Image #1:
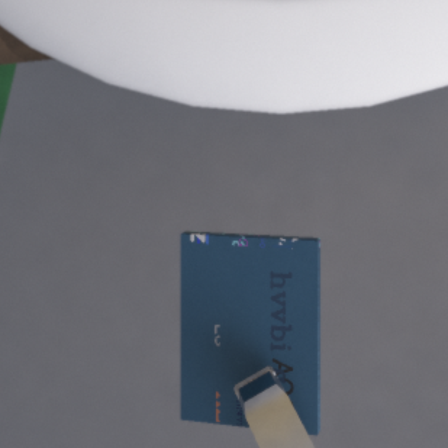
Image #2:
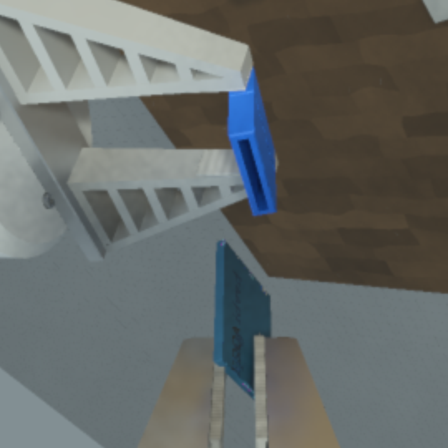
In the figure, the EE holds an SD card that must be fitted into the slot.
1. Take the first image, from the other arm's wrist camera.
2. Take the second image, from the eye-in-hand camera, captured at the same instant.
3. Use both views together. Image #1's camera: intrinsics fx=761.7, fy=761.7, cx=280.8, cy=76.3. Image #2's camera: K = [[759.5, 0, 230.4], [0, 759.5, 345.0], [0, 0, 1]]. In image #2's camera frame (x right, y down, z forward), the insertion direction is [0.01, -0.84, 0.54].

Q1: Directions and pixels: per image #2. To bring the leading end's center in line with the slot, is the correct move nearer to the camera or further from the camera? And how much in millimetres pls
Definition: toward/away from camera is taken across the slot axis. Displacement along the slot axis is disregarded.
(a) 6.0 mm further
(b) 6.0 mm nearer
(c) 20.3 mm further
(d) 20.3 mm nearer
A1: b
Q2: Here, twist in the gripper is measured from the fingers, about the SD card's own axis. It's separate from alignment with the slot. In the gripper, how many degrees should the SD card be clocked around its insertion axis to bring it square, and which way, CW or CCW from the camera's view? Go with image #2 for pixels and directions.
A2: 26° CW
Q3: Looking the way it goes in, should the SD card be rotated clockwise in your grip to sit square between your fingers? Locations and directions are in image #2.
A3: Yes
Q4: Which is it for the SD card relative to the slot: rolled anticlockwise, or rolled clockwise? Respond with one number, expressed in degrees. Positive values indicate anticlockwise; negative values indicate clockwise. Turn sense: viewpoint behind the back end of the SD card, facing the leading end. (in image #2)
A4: 14
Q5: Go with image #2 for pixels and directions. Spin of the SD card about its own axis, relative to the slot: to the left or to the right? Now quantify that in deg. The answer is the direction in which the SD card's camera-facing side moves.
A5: 14° left
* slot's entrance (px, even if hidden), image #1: (281, 90)
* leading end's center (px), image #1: (249, 235)
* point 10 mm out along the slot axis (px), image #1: (281, 148)
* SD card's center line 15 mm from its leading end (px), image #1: (249, 324)
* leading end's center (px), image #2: (244, 269)
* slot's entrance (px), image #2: (253, 176)
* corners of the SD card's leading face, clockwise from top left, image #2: (216, 241), (224, 238), (270, 295), (262, 297)
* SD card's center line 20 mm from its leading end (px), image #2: (244, 340)
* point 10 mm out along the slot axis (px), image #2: (254, 206)
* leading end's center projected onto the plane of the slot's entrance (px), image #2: (244, 194)
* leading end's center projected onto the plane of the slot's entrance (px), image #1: (249, 90)
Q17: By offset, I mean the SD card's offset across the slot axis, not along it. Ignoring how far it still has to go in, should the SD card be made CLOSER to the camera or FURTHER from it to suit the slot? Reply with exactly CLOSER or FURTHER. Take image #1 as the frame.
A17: FURTHER
